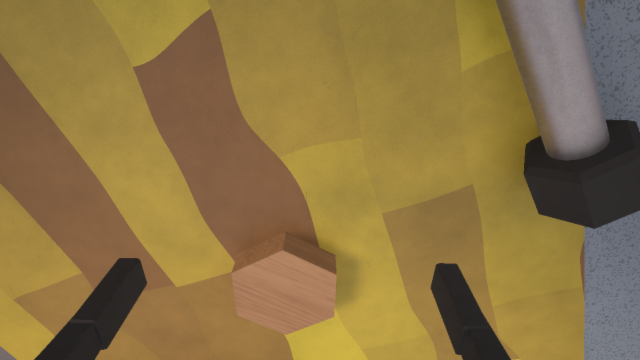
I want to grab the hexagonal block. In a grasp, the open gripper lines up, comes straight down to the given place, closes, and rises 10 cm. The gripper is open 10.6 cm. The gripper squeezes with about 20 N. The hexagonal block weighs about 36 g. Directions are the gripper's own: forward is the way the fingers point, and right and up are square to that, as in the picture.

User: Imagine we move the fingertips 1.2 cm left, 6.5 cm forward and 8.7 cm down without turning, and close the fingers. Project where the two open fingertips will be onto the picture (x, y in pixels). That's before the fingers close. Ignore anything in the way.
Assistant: (202, 300) and (362, 303)

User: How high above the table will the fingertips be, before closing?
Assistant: 1.0 cm

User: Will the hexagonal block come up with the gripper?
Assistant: Yes

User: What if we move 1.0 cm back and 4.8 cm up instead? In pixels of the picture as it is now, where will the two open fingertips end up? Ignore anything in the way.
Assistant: (88, 163) and (473, 171)

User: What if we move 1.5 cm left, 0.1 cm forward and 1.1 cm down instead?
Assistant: (113, 291) and (389, 295)
